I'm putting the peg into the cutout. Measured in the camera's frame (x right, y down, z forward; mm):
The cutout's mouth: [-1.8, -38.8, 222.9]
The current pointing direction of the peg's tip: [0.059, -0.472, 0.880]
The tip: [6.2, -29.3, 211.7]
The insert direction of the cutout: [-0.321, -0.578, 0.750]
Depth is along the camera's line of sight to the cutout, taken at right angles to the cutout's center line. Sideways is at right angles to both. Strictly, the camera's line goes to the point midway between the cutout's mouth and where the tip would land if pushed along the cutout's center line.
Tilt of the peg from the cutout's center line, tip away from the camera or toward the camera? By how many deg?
20° away
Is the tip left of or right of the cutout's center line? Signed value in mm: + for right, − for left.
2
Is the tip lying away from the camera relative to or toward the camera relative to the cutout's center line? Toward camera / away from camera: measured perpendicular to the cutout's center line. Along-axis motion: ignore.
Away
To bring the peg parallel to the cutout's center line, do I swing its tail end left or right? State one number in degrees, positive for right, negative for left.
14
